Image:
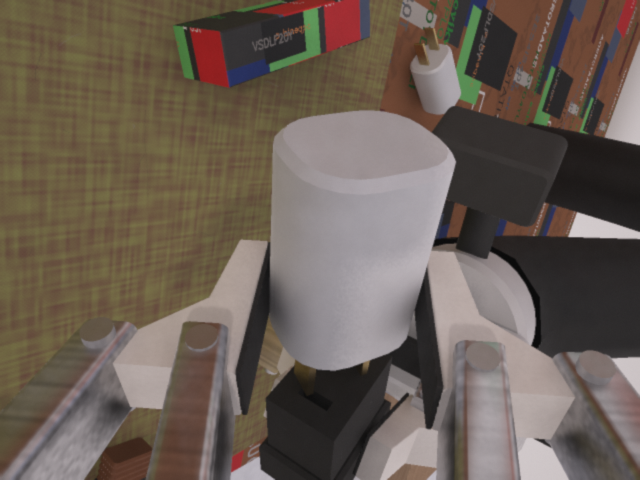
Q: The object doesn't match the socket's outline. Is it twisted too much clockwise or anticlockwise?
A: clockwise
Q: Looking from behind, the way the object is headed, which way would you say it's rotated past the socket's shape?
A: Clockwise.
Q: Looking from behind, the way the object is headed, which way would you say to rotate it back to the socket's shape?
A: Counterclockwise.
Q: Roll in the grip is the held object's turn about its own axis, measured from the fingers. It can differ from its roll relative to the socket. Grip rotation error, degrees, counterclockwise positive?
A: +31°
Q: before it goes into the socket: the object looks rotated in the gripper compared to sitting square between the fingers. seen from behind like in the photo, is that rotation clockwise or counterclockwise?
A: counterclockwise
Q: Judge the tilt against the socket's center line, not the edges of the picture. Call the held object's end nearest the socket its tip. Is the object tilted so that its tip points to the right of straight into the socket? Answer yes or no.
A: no
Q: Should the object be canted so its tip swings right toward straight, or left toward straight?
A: Right
